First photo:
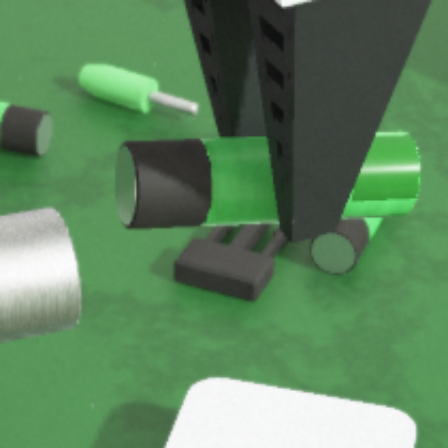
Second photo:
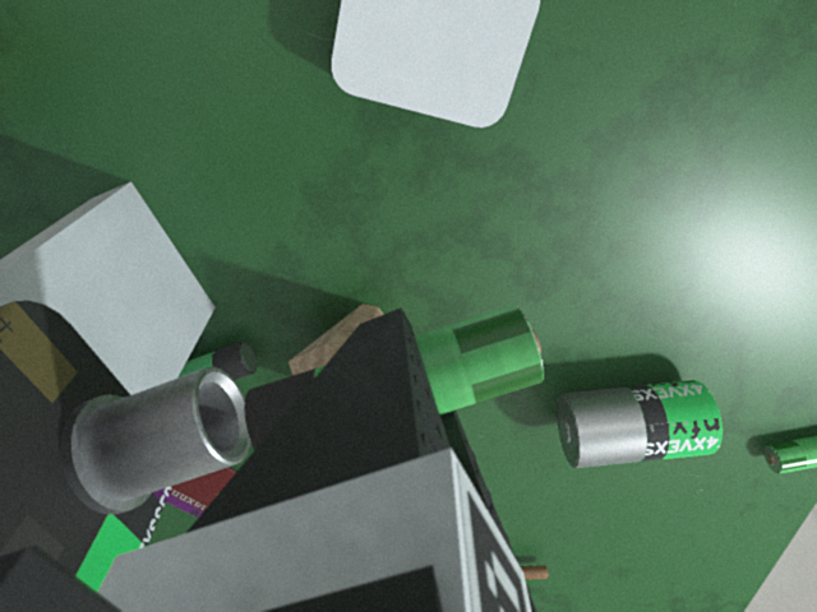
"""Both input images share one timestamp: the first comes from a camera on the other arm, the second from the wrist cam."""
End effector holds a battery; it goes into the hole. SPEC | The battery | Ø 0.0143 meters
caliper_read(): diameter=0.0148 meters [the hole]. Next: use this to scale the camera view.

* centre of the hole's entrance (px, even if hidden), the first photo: [62, 268]
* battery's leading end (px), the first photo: [125, 185]
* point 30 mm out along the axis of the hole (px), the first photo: [227, 237]
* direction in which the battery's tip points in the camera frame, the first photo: [-0.97, 0.09, -0.24]
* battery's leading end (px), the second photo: [260, 427]
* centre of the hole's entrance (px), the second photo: [225, 413]
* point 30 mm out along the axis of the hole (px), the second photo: [361, 366]
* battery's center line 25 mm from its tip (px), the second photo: [394, 385]
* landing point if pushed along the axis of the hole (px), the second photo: [201, 447]
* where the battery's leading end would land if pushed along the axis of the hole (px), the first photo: [56, 197]
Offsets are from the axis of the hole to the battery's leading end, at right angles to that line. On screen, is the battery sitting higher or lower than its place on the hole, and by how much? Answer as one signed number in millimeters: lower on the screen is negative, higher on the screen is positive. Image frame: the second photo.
-4.6 mm
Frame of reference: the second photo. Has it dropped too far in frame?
Yes
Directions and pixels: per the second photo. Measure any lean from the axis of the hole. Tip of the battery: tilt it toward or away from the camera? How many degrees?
Away, 7°
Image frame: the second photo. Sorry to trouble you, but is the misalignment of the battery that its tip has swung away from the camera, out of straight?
No
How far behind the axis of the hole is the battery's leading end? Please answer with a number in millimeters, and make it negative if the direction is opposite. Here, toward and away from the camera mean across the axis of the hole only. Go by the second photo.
-11.3
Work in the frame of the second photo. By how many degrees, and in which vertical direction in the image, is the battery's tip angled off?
2° up
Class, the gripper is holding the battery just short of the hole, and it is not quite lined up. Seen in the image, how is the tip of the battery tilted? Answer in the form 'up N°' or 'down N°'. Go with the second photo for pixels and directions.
up 2°
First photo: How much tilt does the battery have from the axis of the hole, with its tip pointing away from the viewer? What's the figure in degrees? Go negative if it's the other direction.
2
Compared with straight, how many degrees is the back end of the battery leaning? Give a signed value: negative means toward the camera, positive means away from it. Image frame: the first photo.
-2°
